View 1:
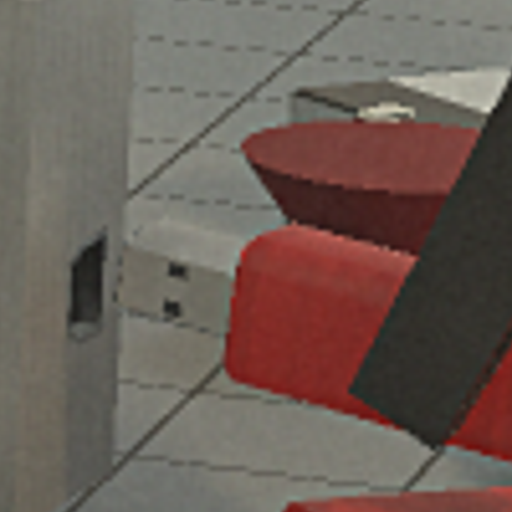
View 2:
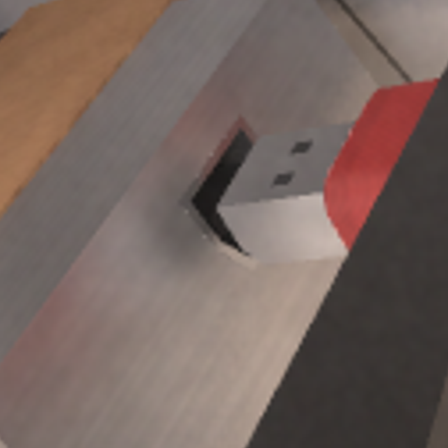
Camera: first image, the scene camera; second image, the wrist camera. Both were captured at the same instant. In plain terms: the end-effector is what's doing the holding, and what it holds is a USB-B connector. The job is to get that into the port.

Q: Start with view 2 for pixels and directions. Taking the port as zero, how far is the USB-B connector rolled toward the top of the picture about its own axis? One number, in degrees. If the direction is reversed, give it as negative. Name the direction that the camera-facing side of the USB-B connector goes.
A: 1
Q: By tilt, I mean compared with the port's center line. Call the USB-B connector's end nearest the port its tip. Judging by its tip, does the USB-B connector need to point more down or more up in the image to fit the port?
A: down
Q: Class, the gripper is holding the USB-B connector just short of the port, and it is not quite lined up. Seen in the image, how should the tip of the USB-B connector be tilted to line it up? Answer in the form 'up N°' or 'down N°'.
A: down 3°
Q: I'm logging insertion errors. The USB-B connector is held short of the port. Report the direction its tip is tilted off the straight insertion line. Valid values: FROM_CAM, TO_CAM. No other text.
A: TO_CAM
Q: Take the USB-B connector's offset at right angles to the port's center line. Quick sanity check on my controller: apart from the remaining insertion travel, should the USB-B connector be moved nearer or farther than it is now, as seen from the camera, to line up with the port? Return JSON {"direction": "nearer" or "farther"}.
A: {"direction": "farther"}
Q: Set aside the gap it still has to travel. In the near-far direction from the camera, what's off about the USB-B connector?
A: It's too near the camera.
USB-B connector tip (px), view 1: [137, 266]
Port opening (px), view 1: [86, 289]
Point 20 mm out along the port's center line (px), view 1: [301, 321]
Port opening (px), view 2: [241, 197]
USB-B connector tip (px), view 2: [256, 205]
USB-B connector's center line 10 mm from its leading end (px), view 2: [357, 192]
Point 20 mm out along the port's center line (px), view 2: [417, 162]
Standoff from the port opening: 4.4 mm
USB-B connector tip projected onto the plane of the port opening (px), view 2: [220, 213]
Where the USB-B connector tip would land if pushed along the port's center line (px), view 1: [91, 259]
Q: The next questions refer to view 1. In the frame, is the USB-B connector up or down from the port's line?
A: It's up from the line in the frame.
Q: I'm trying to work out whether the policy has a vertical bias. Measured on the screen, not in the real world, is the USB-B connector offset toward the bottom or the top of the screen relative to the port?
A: Top
